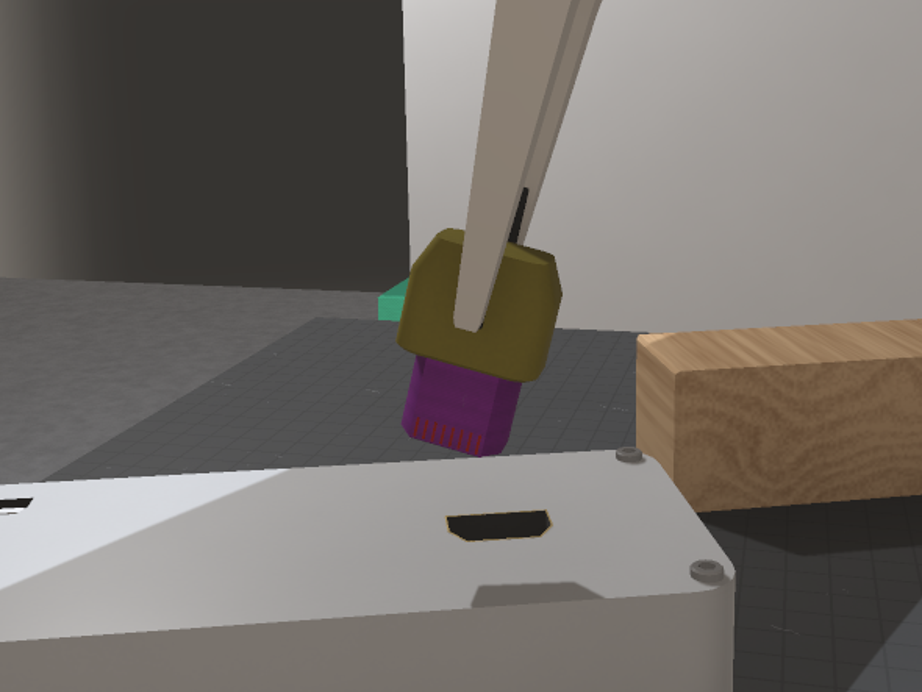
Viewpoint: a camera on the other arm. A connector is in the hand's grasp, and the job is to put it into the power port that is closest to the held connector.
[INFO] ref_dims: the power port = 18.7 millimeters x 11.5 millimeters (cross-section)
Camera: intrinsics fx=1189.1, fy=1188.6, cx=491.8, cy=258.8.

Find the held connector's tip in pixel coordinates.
(451, 437)
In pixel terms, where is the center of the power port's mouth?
(499, 525)
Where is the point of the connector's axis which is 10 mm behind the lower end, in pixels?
(464, 384)
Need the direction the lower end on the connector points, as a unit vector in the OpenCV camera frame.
[-0.22, 0.95, 0.21]
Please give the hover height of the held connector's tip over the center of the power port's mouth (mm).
20 mm
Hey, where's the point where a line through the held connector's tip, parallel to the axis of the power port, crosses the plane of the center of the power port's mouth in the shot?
(454, 546)
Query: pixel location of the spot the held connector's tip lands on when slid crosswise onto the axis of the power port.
(498, 421)
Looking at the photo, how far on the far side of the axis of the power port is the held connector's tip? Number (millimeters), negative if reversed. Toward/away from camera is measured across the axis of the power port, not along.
-8
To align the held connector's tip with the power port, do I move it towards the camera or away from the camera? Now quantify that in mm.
away, 8 mm
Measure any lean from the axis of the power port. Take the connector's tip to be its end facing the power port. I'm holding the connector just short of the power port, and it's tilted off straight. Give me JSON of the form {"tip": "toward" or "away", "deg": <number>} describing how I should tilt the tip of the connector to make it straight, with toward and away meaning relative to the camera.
{"tip": "toward", "deg": 2}
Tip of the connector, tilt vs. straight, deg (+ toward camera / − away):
-2°
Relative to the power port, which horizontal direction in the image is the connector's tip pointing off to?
Left
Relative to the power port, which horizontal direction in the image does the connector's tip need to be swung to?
Right
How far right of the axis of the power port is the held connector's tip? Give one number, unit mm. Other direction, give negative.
-8
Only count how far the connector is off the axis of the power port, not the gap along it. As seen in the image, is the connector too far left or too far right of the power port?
Too far left
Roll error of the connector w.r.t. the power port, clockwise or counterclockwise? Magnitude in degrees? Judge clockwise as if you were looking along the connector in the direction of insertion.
clockwise, 18 degrees
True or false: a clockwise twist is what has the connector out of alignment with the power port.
True
